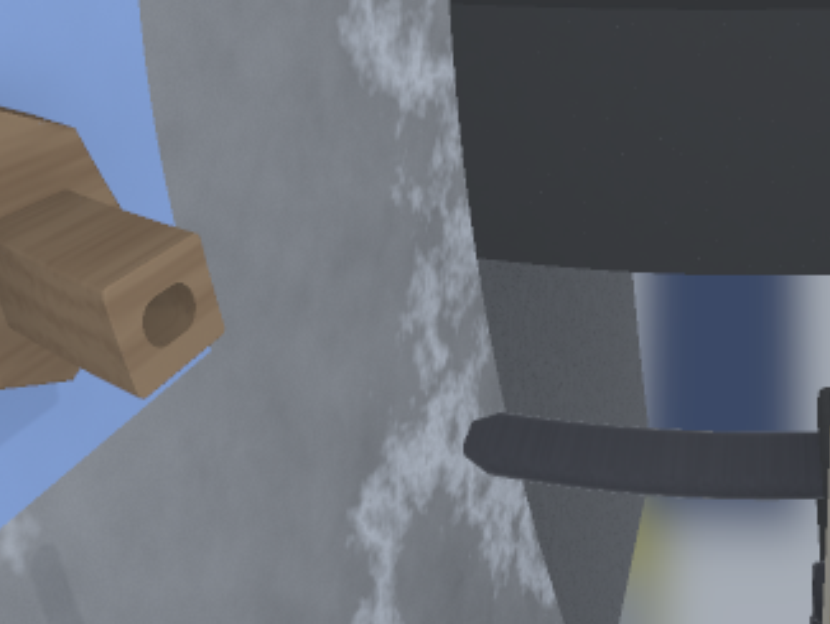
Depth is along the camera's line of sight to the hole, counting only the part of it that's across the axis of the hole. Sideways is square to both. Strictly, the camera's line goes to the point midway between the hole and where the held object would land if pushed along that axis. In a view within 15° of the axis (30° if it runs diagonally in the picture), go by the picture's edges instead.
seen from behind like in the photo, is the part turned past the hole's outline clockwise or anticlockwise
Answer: anticlockwise
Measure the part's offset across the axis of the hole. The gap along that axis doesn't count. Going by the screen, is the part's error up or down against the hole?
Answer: The error is down on the screen.
